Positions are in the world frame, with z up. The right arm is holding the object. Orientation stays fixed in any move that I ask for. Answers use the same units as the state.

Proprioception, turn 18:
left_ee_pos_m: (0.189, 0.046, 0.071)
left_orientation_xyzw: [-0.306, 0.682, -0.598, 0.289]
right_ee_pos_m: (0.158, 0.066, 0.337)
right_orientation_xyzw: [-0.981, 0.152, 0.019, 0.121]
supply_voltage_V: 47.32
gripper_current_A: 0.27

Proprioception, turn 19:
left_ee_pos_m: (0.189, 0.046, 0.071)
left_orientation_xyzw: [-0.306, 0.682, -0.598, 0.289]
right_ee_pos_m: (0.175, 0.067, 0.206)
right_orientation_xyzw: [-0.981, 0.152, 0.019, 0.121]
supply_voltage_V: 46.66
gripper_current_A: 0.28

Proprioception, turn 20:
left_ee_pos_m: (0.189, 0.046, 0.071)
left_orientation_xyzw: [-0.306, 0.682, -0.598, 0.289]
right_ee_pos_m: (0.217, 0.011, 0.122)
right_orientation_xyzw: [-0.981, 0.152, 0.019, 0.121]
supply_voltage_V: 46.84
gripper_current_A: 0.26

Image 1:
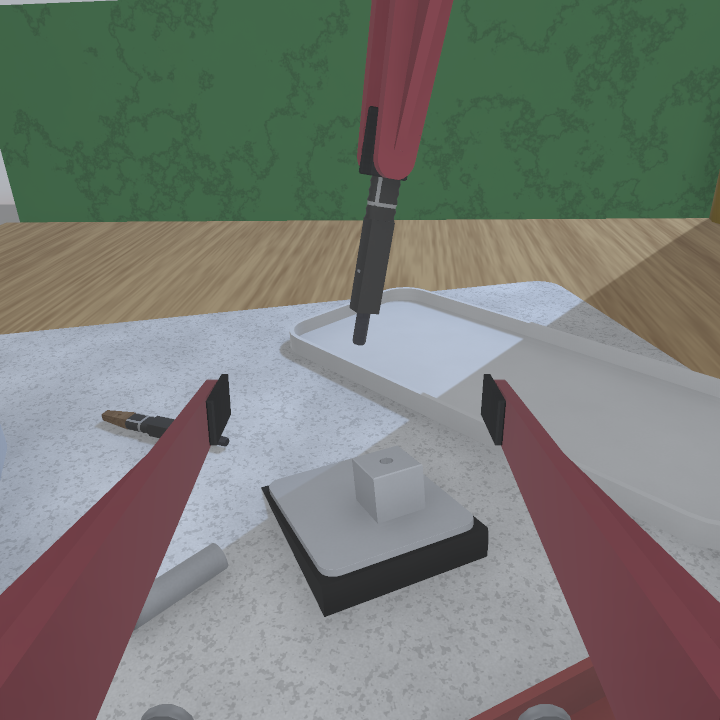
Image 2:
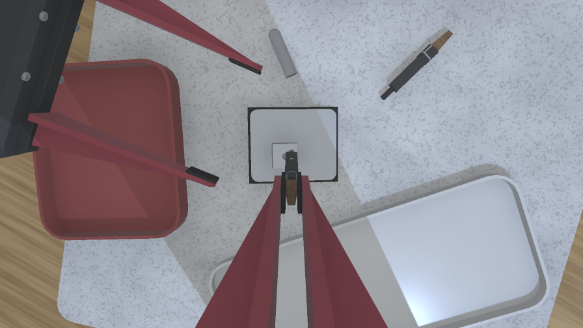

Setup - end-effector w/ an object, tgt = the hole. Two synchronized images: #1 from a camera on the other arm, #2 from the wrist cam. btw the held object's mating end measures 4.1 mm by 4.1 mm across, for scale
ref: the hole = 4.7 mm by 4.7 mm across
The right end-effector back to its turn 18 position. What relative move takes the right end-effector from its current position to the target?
(-0.059, 0.055, 0.215)
